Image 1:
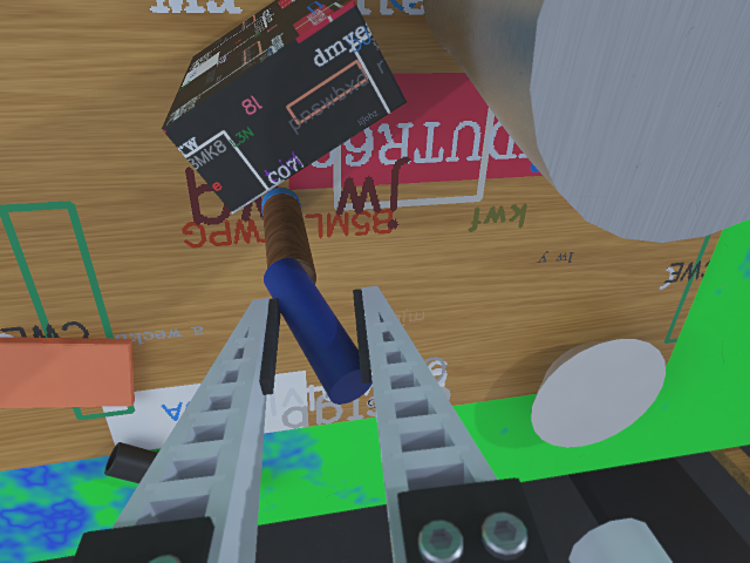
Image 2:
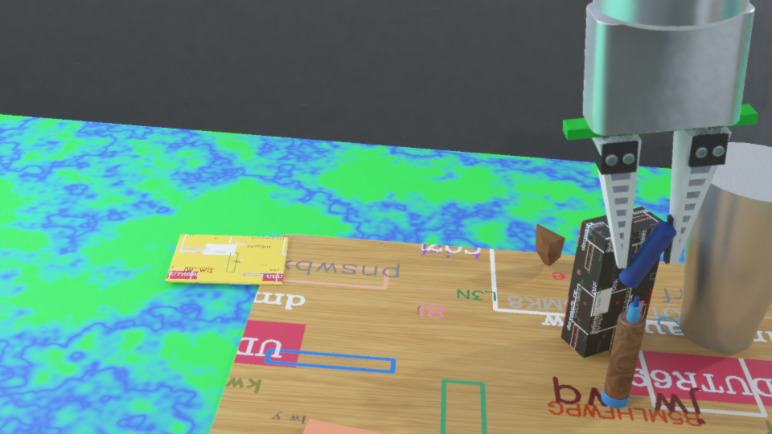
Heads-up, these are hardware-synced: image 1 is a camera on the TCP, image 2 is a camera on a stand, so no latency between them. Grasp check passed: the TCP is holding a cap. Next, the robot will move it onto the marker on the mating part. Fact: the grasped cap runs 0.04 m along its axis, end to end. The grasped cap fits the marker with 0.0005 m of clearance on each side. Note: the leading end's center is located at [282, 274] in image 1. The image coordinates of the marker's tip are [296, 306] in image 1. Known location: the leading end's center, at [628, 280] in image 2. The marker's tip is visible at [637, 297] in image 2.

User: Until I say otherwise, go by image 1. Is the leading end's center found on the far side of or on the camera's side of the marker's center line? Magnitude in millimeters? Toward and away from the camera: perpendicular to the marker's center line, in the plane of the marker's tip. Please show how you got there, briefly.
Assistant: Image 1: leading end at [282, 274], marker at [296, 306]
Image 2: leading end at [628, 280], marker at [637, 297]
Let g be the gap along the axis, d the offset away from image 1's camera, and s the offset to the right in image 1
s ≈ -2.5 mm
In image 1 it looks -9.0 mm out along the axis: 0.57 g + 0.82 d + 0.01 s = -9.0
In image 2 it looks 7.4 mm out along the axis: 0.84 g - 0.51 d + 0.18 s = 7.4
Solving: g = 1.9 mm, d = -12.3 mm
=> 12.3 mm to the camera's side

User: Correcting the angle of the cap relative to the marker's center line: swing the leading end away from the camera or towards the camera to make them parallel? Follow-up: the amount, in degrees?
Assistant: 12 deg away

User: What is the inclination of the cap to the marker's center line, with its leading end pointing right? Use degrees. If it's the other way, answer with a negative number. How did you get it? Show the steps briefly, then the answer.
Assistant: Leading end at [282, 274]
30 mm back along its center line: [332, 354]
If it were straight, that would be at [292, 345]
The difference has a component of 39.1 px right
At about 4.56 px/mm, that's 39.1 / 4.56 = 8.6 mm
Its tail end leans asin(8.6 / 30) = 17° that way, so its leading end points left
=> -17
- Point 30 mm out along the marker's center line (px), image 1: [308, 379]
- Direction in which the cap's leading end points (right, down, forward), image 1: [-0.49, -0.61, 0.63]
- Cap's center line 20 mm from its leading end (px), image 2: [647, 255]
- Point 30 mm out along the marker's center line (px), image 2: [648, 248]
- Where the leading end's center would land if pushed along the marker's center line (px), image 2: [627, 283]
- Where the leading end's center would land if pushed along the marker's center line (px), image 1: [282, 270]

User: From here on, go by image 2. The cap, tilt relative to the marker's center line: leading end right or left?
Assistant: Left

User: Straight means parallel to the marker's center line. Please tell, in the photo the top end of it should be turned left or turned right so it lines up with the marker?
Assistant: left

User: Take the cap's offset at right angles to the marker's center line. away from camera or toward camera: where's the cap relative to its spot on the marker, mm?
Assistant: away from camera, 10.8 mm

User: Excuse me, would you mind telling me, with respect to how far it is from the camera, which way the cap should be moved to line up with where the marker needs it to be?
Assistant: Nearer the camera
